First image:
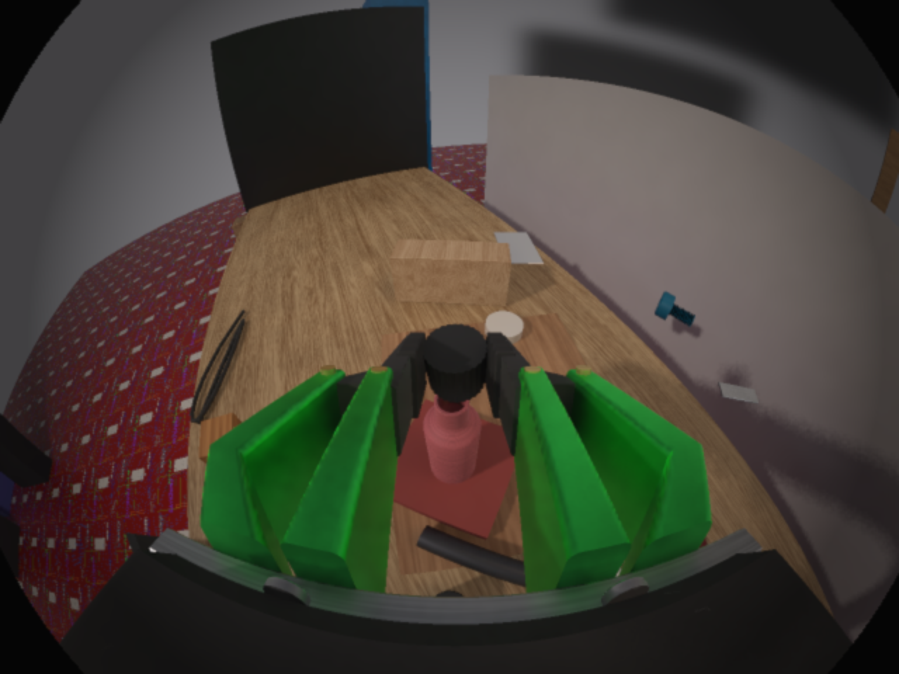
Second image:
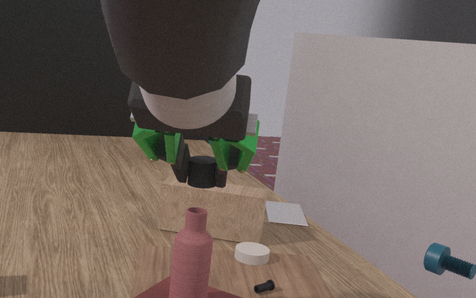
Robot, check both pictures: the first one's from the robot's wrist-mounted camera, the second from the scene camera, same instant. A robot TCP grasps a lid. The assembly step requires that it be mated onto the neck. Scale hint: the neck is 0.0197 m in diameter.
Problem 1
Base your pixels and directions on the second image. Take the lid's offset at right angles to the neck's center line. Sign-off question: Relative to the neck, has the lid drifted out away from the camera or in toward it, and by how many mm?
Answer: In toward the camera, 5.3 mm
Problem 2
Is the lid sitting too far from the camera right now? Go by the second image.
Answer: No
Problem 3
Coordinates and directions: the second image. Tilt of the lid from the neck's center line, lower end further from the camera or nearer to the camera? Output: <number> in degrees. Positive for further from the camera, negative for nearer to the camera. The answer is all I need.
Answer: 2
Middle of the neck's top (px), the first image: (451, 400)
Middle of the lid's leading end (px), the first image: (457, 377)
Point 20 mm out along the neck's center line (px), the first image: (451, 378)
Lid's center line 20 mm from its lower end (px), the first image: (455, 351)
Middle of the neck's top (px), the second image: (197, 210)
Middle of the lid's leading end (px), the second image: (202, 183)
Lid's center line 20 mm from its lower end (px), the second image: (203, 162)
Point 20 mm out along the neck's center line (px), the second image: (199, 189)
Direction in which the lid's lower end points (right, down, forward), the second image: [-0.06, 0.97, 0.24]
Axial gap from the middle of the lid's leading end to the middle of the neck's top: 27.1 mm
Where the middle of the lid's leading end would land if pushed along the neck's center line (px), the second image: (199, 212)
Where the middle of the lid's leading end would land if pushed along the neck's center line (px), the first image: (457, 407)
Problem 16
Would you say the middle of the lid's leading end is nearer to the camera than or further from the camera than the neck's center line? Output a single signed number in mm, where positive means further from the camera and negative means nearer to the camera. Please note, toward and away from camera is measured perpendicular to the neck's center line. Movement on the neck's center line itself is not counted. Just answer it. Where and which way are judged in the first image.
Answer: -5.1
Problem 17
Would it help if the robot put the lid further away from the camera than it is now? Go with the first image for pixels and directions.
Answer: Yes
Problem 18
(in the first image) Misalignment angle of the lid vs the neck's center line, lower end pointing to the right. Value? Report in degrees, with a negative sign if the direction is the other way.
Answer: 3
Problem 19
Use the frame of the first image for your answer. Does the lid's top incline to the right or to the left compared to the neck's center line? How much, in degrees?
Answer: Left, 3°
